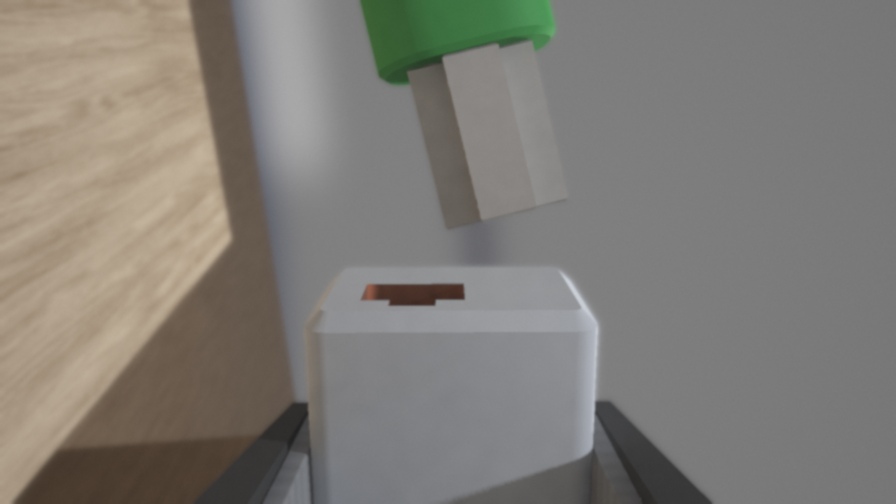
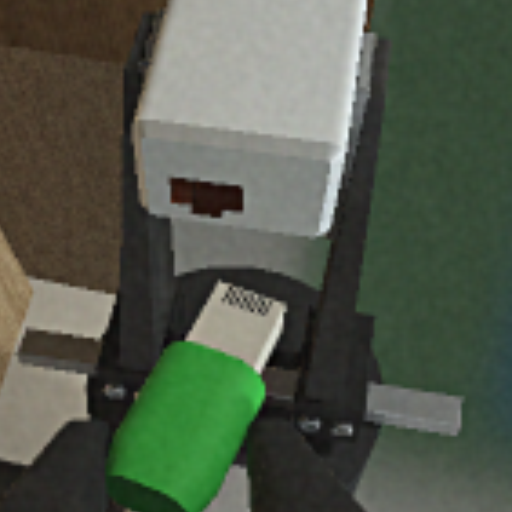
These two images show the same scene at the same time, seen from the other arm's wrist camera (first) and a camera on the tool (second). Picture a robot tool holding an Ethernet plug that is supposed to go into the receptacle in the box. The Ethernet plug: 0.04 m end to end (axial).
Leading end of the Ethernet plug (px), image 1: (504, 215)
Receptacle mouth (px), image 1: (414, 291)
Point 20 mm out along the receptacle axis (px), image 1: (411, 118)
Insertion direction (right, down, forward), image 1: [0.01, 0.97, 0.23]
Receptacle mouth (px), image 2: (206, 195)
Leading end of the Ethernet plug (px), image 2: (251, 304)
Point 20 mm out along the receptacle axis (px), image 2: (182, 301)
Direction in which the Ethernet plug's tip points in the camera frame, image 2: [0.42, -0.74, 0.53]
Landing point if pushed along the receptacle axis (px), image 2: (261, 248)
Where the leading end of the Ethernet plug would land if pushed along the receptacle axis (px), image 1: (503, 326)
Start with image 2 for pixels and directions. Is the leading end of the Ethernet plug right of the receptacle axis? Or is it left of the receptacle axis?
Right
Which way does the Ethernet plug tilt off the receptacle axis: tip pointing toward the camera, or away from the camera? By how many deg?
8° away
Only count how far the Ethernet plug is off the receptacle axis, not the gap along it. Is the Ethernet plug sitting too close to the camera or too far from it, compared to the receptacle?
Too far
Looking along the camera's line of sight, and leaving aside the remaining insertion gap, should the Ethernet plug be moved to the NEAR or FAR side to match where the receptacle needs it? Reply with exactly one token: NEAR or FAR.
NEAR
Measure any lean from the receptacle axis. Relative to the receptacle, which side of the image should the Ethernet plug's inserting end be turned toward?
Left
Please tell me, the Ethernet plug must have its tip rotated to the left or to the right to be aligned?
To the left.
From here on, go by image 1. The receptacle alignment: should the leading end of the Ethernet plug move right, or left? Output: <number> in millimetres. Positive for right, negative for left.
-9.6
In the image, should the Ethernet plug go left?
Yes
